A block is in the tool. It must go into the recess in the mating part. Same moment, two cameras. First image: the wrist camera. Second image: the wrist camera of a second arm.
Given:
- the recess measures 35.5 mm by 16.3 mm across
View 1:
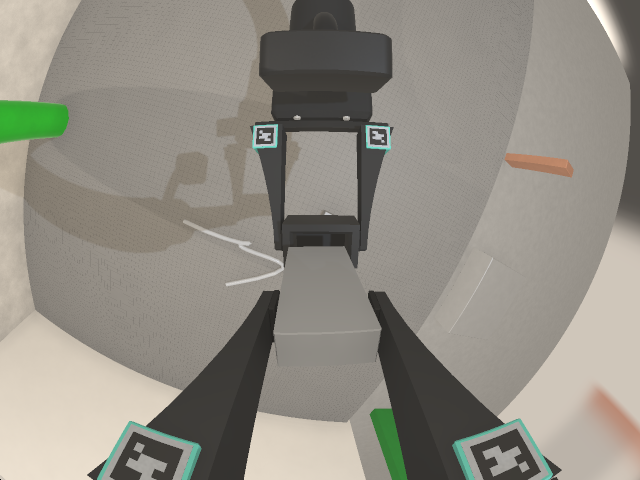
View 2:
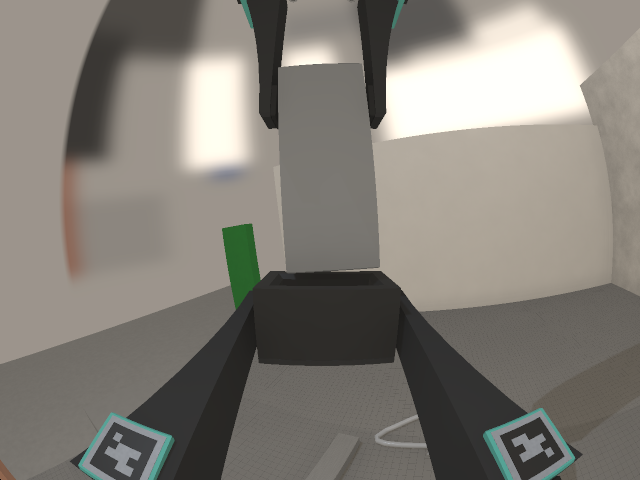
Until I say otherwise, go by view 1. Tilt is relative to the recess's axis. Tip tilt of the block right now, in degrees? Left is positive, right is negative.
+3°
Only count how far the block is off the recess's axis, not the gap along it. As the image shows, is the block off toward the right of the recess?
No
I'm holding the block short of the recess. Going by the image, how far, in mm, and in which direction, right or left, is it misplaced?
2.5 mm, left
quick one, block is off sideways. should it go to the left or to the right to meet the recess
to the right
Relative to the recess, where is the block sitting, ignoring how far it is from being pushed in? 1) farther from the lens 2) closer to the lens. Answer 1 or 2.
1
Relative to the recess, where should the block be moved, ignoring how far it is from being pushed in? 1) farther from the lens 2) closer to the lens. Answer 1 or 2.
2
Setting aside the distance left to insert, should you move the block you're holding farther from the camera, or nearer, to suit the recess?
Nearer
